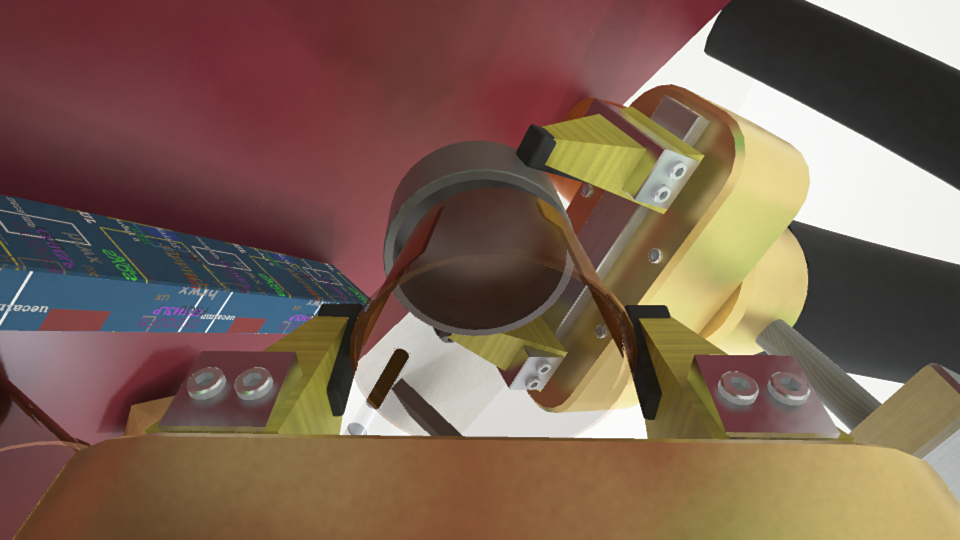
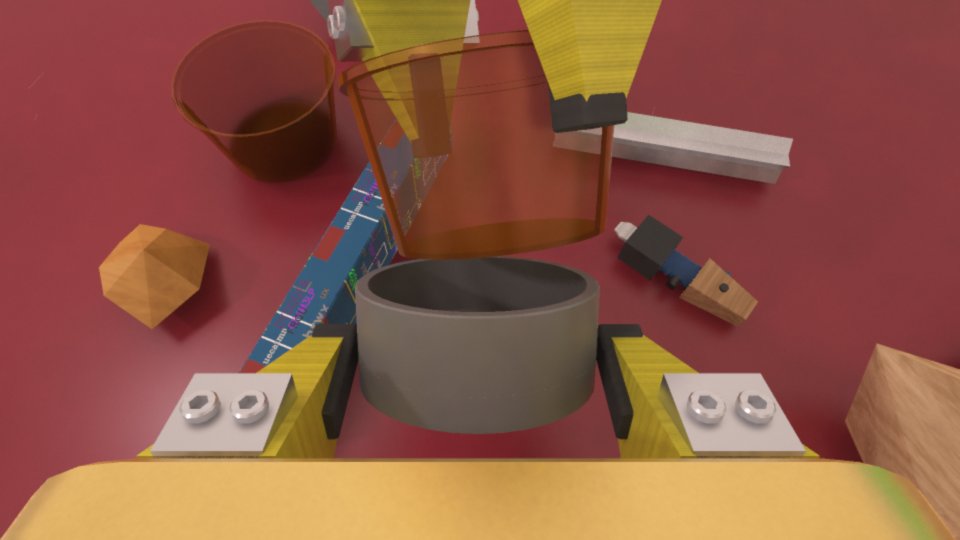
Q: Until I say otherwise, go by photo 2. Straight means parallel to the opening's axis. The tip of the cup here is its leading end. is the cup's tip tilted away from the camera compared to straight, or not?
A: no

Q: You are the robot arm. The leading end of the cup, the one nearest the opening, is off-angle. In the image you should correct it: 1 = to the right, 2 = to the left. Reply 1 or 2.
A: 2

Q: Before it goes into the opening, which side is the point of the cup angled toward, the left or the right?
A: It's angled toward the right.

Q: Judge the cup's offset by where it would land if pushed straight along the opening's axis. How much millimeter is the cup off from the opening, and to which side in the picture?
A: 5.5 mm to the right

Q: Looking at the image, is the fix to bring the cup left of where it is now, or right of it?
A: The fix is to bring it left.
